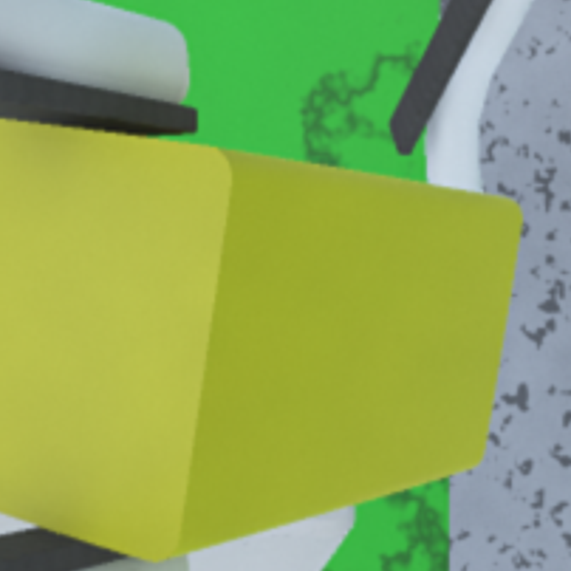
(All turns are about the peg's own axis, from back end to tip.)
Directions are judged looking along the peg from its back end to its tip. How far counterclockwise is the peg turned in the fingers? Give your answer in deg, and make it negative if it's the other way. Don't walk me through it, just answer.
-9.6

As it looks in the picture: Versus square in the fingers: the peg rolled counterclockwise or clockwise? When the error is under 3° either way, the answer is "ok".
Clockwise

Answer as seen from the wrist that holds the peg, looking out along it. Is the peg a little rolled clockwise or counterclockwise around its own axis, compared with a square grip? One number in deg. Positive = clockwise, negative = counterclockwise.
+9.6

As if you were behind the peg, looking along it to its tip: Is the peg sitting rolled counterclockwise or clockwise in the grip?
Clockwise
